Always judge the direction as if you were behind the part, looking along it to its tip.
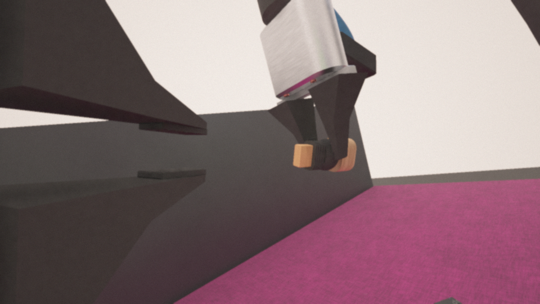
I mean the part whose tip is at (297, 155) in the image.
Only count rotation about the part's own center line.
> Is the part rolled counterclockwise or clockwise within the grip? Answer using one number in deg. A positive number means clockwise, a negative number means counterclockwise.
-17
